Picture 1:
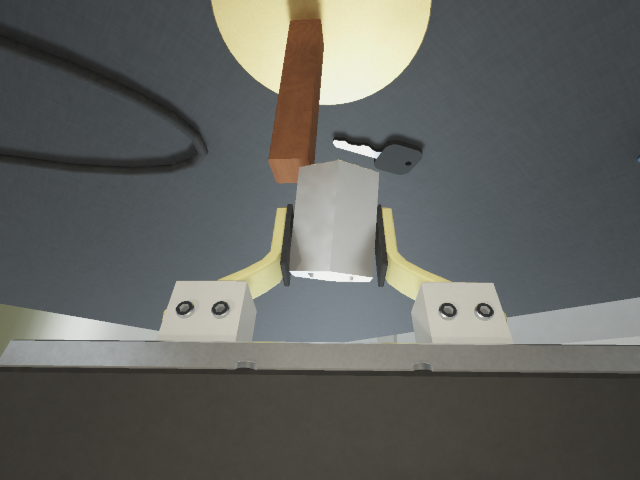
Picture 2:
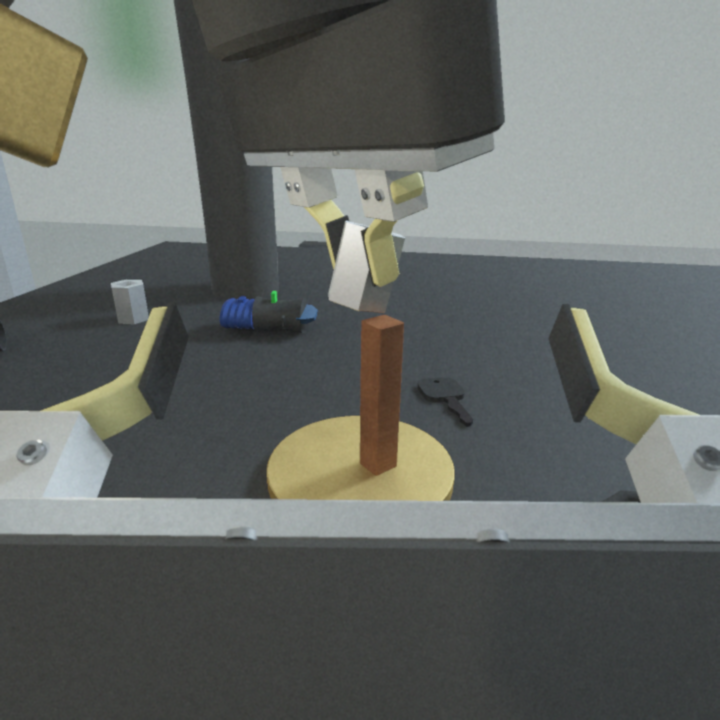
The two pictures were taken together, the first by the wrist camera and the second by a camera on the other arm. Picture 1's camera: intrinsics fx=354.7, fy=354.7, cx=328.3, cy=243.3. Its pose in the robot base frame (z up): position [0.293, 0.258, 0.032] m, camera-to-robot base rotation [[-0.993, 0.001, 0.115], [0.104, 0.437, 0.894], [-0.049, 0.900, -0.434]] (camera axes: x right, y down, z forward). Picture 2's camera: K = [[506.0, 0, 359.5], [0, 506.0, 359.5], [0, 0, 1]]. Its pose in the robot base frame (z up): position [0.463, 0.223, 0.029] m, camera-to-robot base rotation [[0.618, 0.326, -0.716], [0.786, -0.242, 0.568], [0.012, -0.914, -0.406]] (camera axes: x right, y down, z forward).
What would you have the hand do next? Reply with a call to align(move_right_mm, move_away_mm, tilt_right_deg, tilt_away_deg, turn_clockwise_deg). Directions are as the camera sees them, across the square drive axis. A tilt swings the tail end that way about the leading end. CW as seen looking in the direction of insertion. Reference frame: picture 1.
align(-15.3, 4.3, 1, -15, -4)
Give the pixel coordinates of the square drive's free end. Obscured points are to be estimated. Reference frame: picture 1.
(291, 171)
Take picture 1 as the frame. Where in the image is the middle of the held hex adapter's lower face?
(339, 177)
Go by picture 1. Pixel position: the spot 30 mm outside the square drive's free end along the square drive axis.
(281, 256)
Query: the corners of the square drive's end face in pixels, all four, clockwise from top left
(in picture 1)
(267, 159), (307, 158), (313, 182), (276, 183)
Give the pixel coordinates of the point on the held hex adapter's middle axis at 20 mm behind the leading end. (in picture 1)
(334, 240)
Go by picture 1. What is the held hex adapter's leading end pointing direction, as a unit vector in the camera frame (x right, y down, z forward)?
[0.08, -0.98, 0.19]
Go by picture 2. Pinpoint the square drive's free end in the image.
(382, 321)
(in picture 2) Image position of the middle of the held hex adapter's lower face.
(356, 303)
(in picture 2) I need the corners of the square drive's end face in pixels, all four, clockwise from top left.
(360, 320), (384, 314), (405, 323), (380, 329)
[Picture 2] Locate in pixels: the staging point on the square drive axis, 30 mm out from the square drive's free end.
(385, 246)
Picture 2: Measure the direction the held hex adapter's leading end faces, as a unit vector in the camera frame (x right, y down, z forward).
[-0.24, 0.92, 0.30]
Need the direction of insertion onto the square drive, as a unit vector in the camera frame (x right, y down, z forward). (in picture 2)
[-0.01, 0.91, 0.41]
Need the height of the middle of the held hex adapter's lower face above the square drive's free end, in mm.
3.8
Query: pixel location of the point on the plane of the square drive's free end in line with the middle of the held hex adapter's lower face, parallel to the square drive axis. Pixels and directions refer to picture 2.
(355, 312)
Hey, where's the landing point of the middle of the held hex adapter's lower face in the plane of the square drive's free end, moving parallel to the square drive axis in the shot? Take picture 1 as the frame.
(339, 167)
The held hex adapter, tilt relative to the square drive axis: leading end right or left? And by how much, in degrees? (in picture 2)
13° left
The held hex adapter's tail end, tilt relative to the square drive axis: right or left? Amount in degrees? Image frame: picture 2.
13° right
